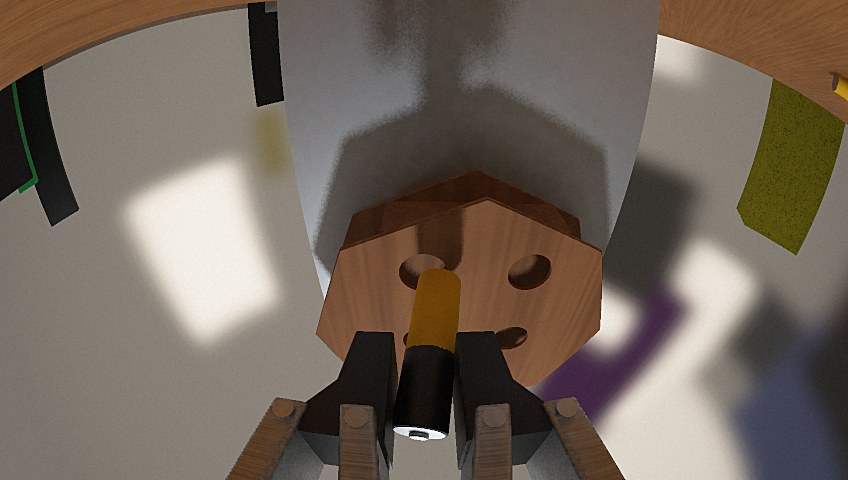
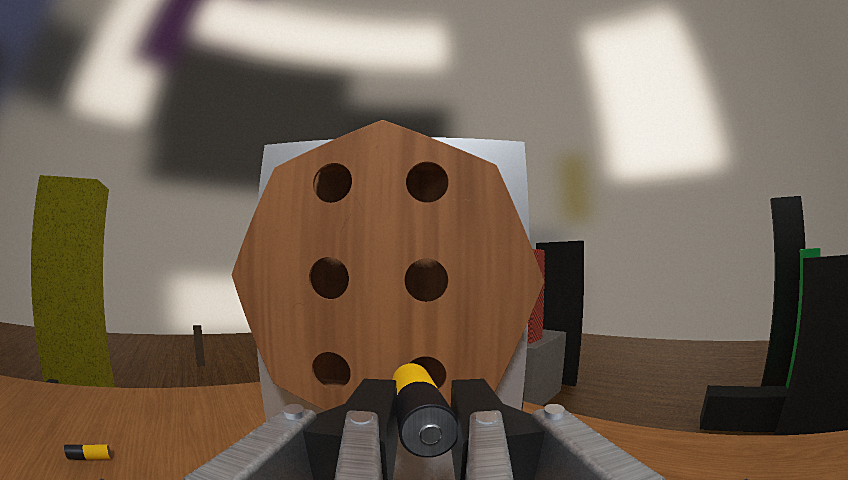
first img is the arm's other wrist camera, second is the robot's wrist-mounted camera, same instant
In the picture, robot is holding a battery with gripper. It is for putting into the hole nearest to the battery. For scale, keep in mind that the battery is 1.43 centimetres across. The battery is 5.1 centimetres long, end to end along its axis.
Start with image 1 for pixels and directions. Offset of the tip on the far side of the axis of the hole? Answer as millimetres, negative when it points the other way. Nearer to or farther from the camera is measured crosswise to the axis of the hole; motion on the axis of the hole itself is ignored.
0
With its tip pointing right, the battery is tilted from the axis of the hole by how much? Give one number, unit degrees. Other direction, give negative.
7
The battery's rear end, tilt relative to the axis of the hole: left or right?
Left
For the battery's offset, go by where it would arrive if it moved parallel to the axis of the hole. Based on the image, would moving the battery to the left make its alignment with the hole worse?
No
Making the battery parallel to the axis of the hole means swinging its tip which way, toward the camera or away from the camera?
Away
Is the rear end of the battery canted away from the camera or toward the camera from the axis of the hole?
Away
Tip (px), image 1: (439, 282)
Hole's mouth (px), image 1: (423, 273)
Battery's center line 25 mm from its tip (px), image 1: (431, 348)
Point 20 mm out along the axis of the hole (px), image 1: (422, 317)
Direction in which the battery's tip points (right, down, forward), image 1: [0.13, -0.66, 0.74]
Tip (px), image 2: (411, 380)
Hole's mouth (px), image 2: (425, 376)
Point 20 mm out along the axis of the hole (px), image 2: (425, 396)
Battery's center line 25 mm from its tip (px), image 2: (418, 400)
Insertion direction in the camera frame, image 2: [0.00, 0.07, 1.00]
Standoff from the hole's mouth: 5 mm
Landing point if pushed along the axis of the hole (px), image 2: (411, 376)
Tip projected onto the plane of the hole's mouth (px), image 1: (439, 272)
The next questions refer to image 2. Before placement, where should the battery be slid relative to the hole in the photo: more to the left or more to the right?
It should be slid more to the right.
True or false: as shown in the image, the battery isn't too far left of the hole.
False
